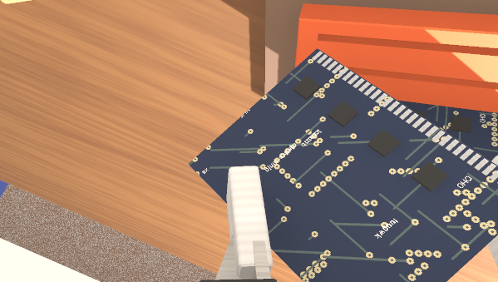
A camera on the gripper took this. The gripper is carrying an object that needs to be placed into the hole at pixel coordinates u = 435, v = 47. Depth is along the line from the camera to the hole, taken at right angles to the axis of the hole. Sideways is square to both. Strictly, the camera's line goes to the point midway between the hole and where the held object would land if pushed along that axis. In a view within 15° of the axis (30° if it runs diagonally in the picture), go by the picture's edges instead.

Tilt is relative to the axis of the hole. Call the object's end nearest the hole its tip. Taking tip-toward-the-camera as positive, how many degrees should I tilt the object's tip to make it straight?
-6 degrees
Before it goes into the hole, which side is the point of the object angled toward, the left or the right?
It's angled toward the right.
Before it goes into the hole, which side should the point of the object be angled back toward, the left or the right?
It should be angled back toward the left.
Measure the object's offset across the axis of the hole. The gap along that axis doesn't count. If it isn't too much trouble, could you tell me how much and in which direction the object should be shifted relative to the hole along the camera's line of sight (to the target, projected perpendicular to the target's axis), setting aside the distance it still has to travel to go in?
4.8 mm away from the camera
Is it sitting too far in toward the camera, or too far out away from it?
Too far in toward the camera
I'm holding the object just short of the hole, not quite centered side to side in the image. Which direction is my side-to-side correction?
Rightward.
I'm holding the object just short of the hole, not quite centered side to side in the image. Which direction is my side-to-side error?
Leftward.
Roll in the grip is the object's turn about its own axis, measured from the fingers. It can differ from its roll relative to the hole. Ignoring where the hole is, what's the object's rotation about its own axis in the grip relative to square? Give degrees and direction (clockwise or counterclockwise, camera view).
21° counterclockwise
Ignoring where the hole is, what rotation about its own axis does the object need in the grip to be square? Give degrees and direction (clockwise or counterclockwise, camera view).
21° clockwise
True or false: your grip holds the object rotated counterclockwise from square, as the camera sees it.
True
